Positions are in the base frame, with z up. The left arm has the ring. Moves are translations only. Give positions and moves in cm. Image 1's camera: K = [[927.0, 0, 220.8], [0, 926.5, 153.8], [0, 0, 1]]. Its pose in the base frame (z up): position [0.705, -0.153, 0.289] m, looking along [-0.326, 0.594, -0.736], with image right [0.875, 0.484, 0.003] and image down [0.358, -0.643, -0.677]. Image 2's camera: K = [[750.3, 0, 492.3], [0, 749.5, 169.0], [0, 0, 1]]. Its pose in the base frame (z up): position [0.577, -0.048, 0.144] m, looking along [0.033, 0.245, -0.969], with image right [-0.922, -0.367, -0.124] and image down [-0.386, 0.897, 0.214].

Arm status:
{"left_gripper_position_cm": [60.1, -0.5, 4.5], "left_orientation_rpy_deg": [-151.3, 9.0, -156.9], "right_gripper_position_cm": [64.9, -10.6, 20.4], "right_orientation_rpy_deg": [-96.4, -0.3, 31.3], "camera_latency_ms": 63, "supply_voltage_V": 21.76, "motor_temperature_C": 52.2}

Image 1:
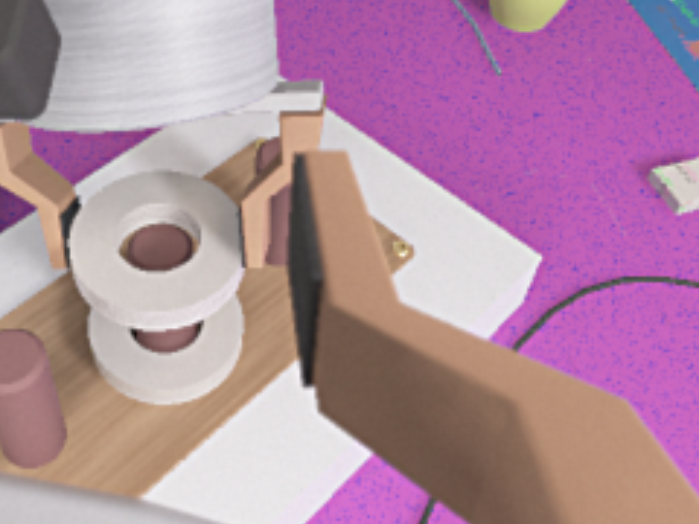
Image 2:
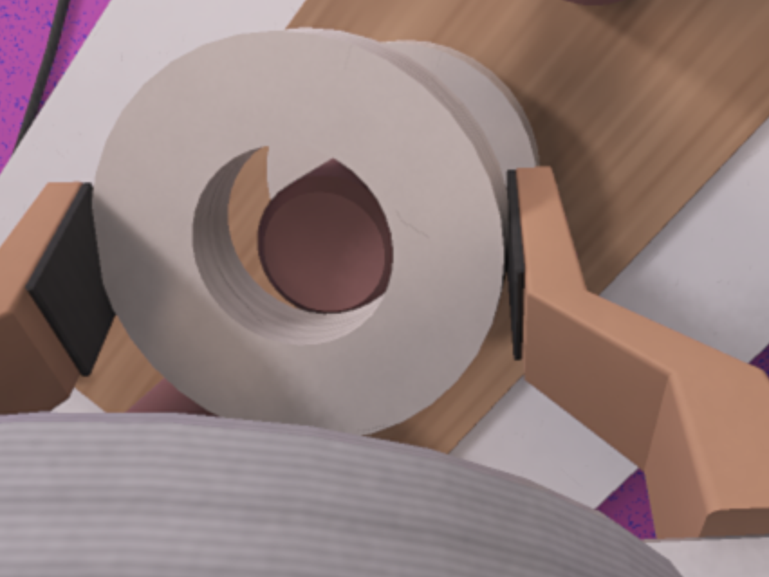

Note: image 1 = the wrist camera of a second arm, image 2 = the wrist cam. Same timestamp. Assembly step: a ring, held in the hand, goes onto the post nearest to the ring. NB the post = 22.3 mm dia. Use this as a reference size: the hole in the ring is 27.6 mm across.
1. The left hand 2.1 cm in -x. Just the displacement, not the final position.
[-2.1, 0.0, 0.0]

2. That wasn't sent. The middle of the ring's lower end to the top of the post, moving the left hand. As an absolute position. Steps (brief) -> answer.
Now at [60.1, -0.5, 4.5]
Move by [-0.2, 0.4, 0.0]
x: 60.1 - 0.2 = 59.9
y: -0.5 + 0.4 = -0.1
z: 4.5 + 0.0 = 4.5
=> [59.9, -0.1, 4.5]

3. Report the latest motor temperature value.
52.2 C
